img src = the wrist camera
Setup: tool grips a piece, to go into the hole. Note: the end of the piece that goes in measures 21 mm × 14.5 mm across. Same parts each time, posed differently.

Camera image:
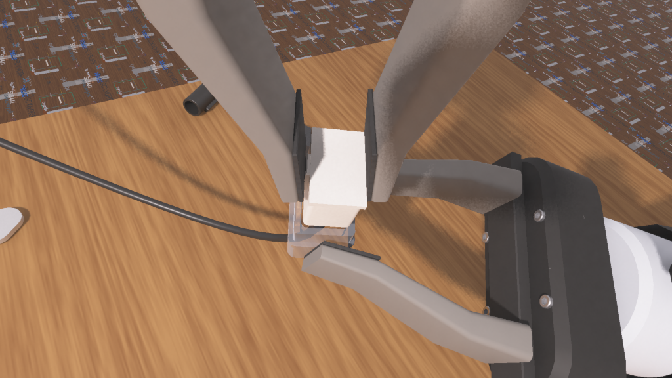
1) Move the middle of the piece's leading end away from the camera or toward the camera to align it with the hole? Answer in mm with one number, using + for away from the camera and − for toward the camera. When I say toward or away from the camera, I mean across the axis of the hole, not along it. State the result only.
2.3

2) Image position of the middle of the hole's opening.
[325, 196]

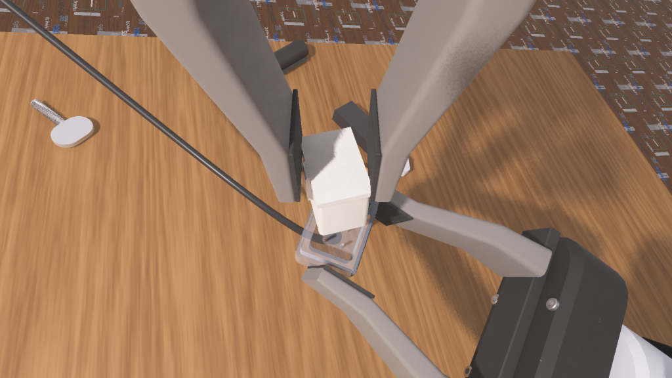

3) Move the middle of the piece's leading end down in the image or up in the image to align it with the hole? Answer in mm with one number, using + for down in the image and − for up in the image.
4.2

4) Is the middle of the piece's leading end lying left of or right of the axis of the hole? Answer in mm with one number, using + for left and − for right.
3.5

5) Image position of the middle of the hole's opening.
[341, 223]

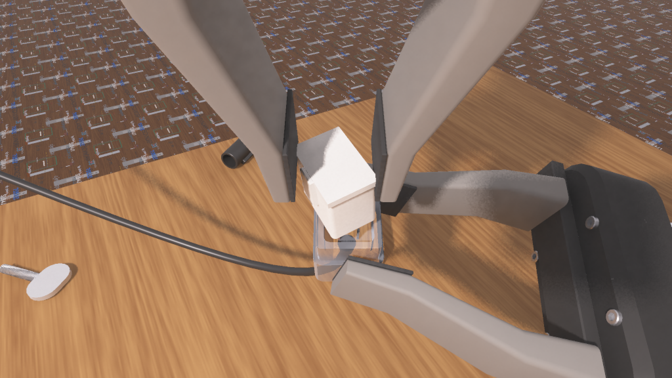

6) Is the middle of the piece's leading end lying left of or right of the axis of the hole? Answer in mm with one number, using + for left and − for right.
3.1

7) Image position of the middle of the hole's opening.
[348, 210]

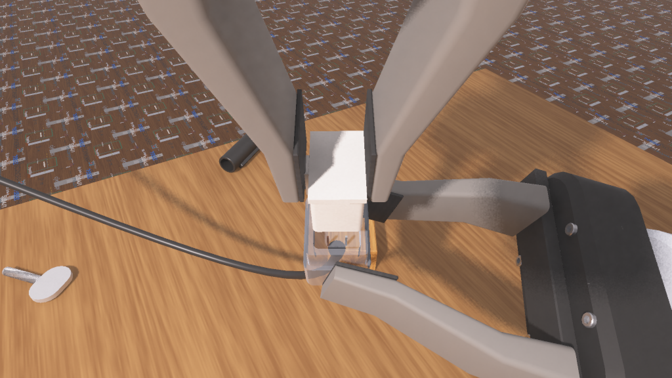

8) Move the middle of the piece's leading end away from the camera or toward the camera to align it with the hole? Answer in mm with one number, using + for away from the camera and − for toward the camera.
0.0

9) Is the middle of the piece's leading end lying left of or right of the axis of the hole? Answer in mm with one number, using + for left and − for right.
0.0

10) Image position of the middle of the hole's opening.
[336, 218]

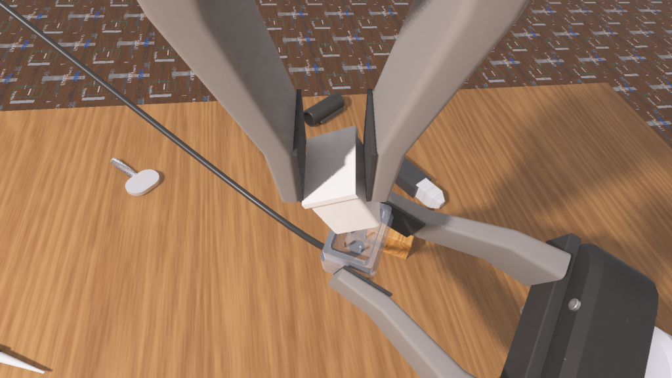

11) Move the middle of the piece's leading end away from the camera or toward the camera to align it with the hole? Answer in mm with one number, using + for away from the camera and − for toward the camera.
2.5

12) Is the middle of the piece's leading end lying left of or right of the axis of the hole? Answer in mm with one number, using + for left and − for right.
0.7

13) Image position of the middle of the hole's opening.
[357, 228]

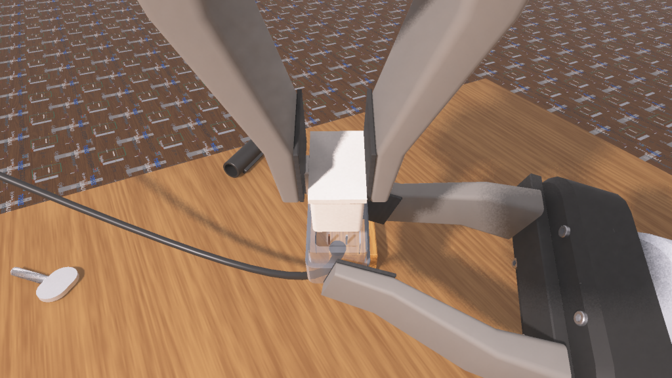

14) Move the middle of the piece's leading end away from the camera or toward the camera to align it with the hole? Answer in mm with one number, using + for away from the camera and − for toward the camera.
3.3

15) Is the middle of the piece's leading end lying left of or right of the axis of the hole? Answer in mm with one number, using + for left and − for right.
0.3

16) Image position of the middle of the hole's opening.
[337, 217]
